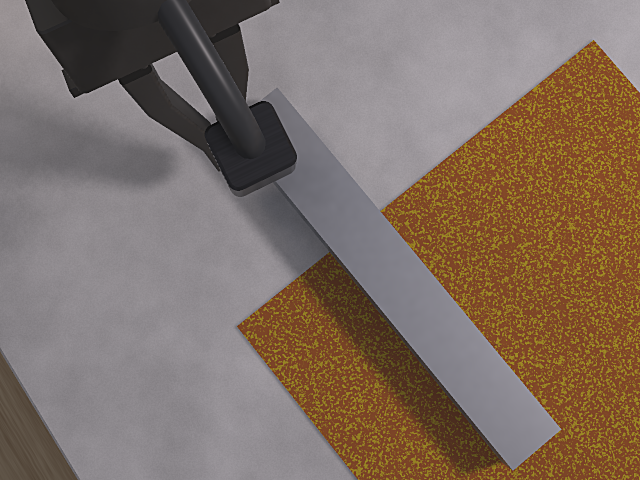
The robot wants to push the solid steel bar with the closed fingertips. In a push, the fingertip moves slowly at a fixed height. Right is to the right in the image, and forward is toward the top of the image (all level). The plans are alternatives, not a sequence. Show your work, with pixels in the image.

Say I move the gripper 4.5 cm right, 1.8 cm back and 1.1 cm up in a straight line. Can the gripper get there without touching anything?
Path of the gripper's tip: (228, 152) to (305, 180)
Height above the table: 3.8 cm to 4.8 cm
Nothing is in the way.
Answer: Yes.

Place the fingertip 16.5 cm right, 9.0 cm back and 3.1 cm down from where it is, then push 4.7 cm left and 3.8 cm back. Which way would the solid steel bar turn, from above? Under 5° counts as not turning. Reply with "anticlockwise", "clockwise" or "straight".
Center of mass: (390, 275)
Path: (503, 310) to (427, 374)
Looking along the push, its line passes 6.0 cm left of the center of mass.
Pushing on the left turns it clockwise.
Answer: clockwise

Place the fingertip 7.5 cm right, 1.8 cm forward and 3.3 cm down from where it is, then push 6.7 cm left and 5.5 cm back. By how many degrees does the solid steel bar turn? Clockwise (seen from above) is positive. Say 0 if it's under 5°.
Center of mass: (390, 275)
Path: (355, 135) to (246, 222)
Looking along the push, its line passes 8.1 cm right of the center of mass.
Pushing on the right turns it counterclockwise.
Answer: -29

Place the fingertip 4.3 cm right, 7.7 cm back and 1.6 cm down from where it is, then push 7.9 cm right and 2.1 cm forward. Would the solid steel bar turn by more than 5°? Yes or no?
Center of mass: (390, 275)
Path: (302, 287) to (436, 251)
Looking along the push, its line passes 0.6 cm left of the center of mass.
Pushing on the left turns it clockwise.
Answer: Yes

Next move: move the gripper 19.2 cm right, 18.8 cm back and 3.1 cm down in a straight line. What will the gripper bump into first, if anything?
Path of the gripper's tip: (228, 152) to (554, 475)
Height above the table: 3.8 cm to 0.6 cm
After 7.2 cm, a finger hits the solid steel bar at (323, 221).
Answer: The solid steel bar

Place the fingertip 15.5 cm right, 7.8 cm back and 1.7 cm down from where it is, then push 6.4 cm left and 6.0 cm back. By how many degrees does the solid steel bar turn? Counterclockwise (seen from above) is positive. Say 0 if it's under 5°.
Center of mass: (390, 275)
Path: (492, 288) to (385, 392)
Looking along the push, its line passes 4.7 cm left of the center of mass.
Pushing on the left turns it clockwise.
Answer: -32
